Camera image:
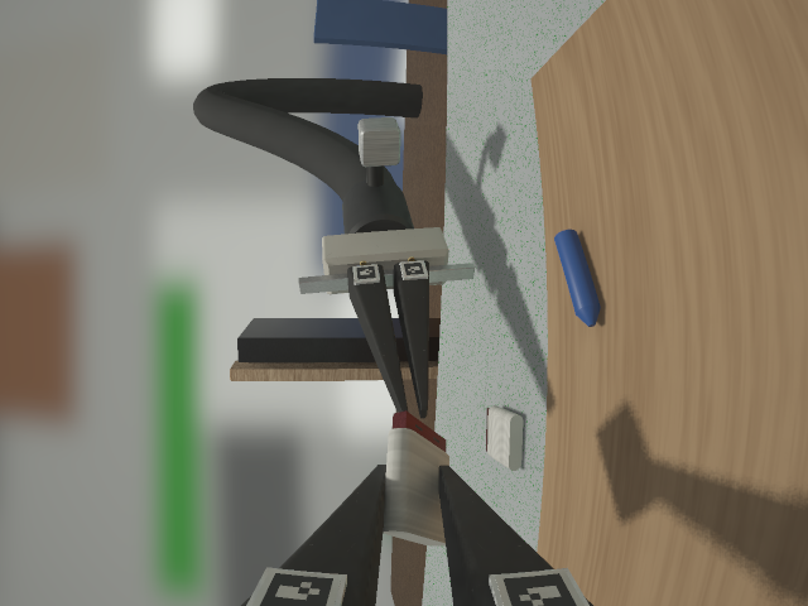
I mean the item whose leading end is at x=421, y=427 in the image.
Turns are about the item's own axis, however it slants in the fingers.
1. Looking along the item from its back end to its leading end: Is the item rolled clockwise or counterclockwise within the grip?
counterclockwise

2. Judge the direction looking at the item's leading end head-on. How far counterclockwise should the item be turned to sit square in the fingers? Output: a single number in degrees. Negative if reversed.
31

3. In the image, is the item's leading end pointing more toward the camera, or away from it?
away

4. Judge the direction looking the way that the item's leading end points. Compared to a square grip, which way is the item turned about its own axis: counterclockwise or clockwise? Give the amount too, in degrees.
counterclockwise, 31°

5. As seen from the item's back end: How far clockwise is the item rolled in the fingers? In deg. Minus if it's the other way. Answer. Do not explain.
-31
